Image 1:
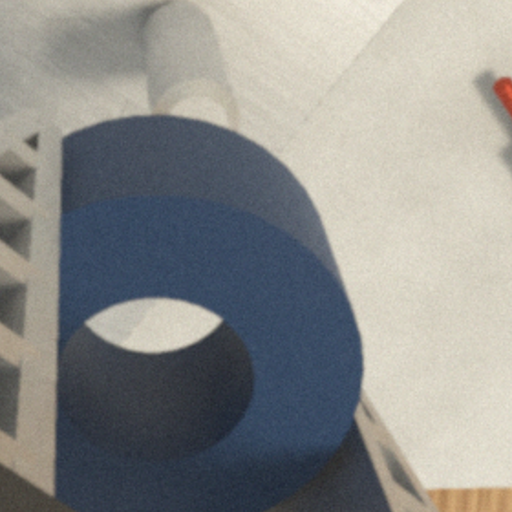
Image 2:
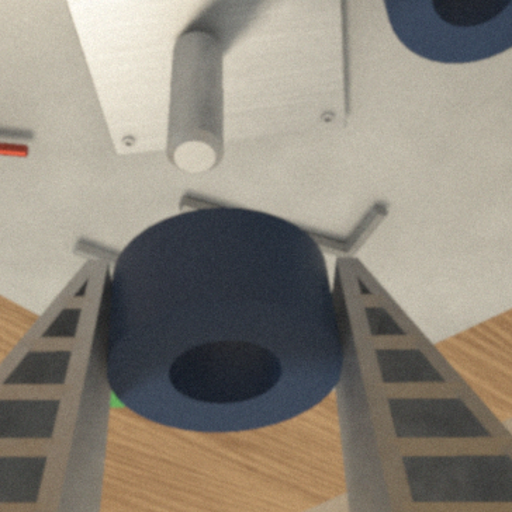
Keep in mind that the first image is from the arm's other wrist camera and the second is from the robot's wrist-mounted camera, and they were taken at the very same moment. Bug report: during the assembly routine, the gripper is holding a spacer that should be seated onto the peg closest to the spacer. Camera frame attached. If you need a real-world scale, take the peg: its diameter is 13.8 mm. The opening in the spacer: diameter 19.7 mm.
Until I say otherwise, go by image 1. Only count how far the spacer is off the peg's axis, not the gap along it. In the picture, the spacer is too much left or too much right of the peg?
Too much left
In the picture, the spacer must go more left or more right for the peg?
More right
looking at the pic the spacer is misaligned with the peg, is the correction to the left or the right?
to the right
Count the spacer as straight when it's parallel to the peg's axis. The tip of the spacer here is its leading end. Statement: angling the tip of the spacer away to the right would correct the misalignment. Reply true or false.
false
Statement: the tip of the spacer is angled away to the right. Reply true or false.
true
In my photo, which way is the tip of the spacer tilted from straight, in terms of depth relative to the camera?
Away from the camera
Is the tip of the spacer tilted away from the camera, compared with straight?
Yes
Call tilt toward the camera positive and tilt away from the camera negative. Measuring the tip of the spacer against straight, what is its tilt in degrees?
-2°
